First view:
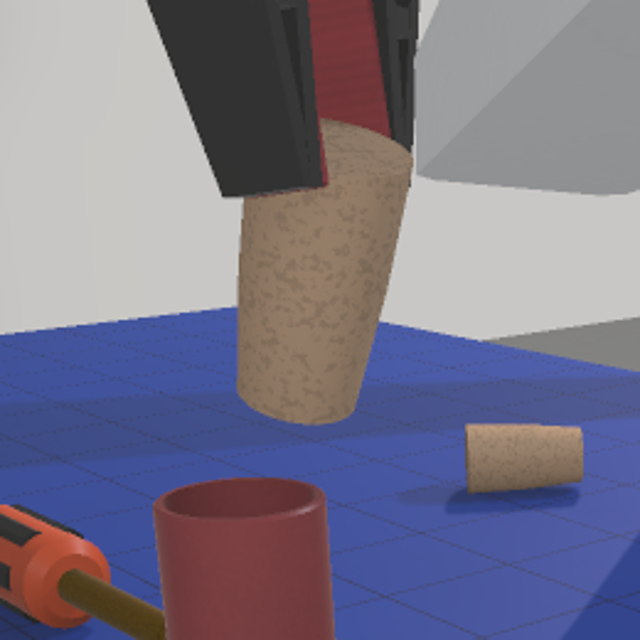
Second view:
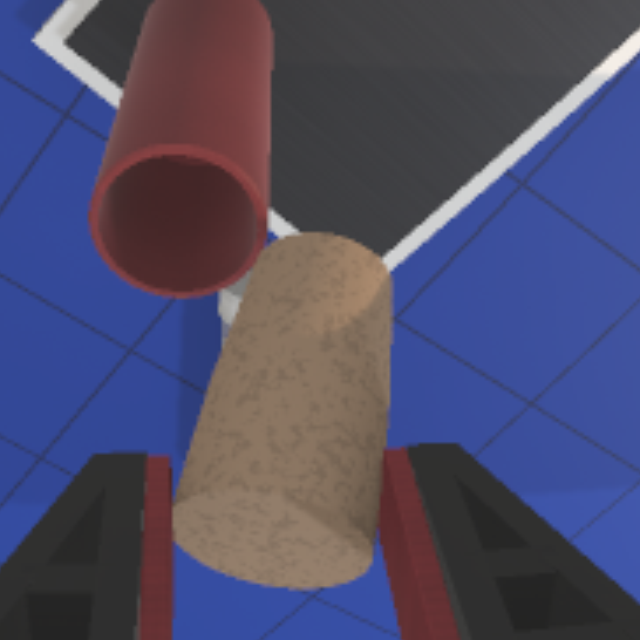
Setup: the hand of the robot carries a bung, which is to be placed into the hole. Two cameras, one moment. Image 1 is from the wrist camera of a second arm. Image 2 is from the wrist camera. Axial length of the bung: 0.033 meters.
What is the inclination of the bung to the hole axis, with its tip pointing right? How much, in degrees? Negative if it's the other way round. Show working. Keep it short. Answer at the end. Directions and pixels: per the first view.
Tip at (296,395)
30 mm back along its center line: (328,169)
If it were straight, that would be at (279,152)
The difference has a component of 46.0 px right
At about 8.26 px/mm, that's 46.0 / 8.26 = 5.6 mm
Its rear end leans asin(5.6 / 30) = 11° that way, so its tip points left
Answer: -11
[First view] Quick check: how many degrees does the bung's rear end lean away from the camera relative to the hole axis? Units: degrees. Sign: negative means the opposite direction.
-16
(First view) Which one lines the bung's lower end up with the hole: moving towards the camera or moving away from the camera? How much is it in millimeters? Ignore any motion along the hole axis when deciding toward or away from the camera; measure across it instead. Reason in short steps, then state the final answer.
The first view: tip at (296,395), hole at (239,497)
The second view: tip at (323,280), hole at (177,225)
Let g be the gap along the axis, d the offset away from the first view's camera, and s the offset to the right in the first view
s ≈ 8.2 mm
In the first view it looks 12.8 mm out along the axis: 0.97 g + 0.25 d - 0.01 s = 12.8
In the second view it looks 16.9 mm across the axis (right is positive): 0.83 d + 0.56 s = 16.9
Solving: g = 9.5 mm, d = 14.8 mm
Answer: Towards, 14.8 mm
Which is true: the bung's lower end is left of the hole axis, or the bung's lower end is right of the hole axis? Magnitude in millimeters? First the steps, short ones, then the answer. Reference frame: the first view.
Tip at (296,395), hole at (239,497)
Gap along the axis ≈ 9.4 mm
Pushed straight in, it lands at (301,465)
Its miss has a component of 64.1 px right
Scale that way ≈ 7.84 px/mm
Offset = 64.1 / 7.84 = 8.2 mm
Answer: Right, 8.2 mm
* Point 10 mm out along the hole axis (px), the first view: (232,417)
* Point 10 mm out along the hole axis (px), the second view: (170,272)
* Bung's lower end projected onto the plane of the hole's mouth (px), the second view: (321,236)
